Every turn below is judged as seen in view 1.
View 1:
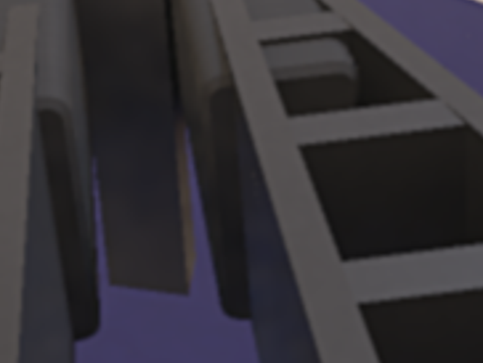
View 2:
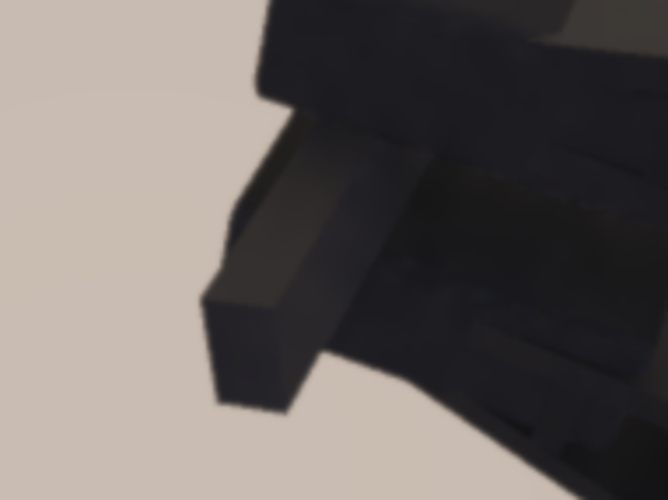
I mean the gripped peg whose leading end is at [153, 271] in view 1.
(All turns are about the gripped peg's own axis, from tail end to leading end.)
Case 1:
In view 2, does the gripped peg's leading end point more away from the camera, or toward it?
toward

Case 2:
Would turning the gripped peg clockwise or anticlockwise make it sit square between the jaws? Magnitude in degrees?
17° anticlockwise
